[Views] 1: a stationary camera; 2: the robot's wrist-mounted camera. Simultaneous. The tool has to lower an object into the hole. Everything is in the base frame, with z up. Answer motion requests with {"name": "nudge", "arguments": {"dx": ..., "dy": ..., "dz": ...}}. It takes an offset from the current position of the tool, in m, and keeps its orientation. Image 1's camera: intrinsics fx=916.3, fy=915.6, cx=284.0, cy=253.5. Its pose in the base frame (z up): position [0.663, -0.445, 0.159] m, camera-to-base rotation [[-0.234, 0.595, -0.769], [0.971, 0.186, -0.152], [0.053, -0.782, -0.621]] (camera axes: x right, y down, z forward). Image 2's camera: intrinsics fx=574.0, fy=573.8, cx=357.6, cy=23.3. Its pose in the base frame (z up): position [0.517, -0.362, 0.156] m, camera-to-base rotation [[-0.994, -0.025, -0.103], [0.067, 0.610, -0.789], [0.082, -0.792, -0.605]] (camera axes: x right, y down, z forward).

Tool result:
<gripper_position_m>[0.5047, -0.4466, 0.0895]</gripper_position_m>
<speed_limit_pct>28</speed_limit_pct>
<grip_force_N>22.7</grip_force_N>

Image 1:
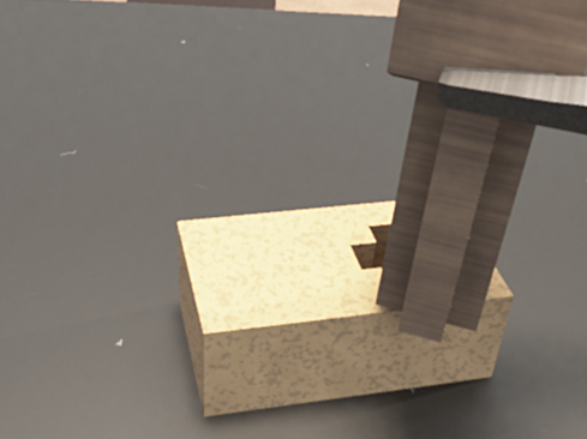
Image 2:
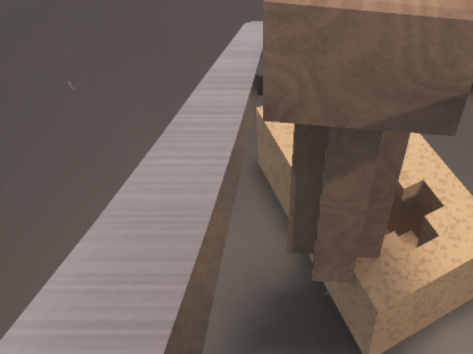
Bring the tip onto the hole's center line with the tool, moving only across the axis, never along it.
{"name": "nudge", "arguments": {"dx": -0.0177, "dy": -0.0085, "dz": 0.0000}}
